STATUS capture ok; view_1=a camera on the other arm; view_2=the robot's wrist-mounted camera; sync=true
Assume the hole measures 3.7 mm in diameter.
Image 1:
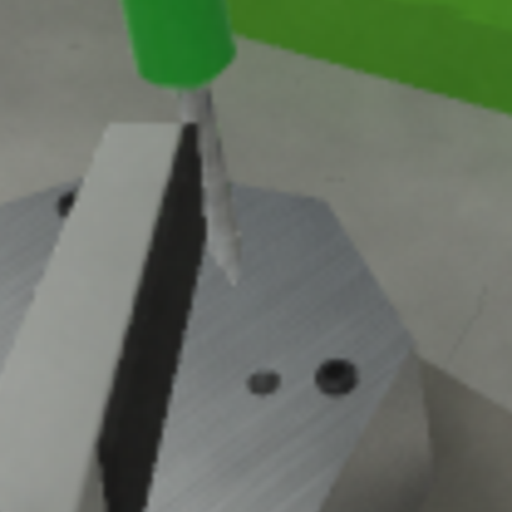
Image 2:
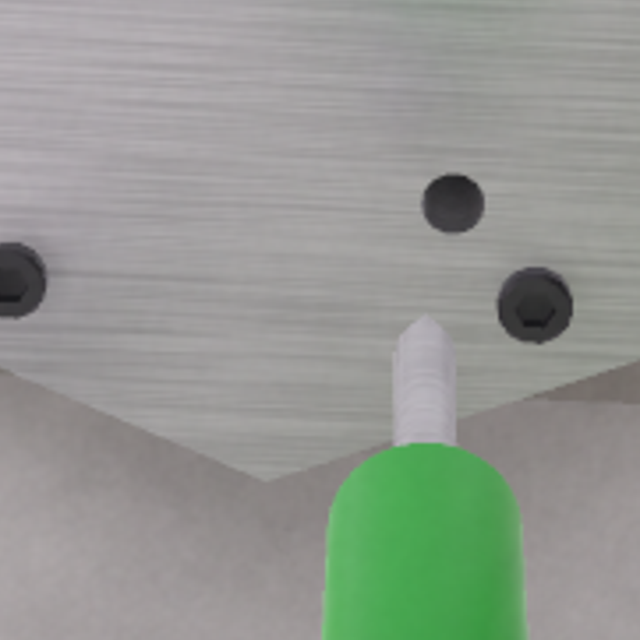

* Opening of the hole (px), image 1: (264, 382)
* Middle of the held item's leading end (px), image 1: (234, 283)
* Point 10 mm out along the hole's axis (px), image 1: (248, 313)
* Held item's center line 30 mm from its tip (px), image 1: (181, 36)
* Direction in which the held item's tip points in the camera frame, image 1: [0.08, 0.80, 0.60]
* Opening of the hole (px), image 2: (453, 204)
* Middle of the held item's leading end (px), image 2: (425, 318)
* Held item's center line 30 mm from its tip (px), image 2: (425, 550)
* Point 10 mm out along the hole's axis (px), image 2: (454, 265)
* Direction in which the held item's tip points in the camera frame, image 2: [0.00, -0.47, 0.89]
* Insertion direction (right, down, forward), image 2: [0.00, -0.47, 0.89]
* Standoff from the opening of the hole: 15.8 mm
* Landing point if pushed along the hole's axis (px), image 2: (425, 218)
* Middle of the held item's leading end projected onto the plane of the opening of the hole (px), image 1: (259, 395)
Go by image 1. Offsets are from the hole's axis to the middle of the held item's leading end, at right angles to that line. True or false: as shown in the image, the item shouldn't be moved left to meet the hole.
True
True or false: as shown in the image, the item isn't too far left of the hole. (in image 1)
False
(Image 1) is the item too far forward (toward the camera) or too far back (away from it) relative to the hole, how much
too far forward, 1.7 mm
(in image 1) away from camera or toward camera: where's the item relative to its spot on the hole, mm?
toward camera, 1.7 mm
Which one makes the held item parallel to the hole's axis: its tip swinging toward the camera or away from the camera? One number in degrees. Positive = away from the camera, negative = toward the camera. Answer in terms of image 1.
0.0
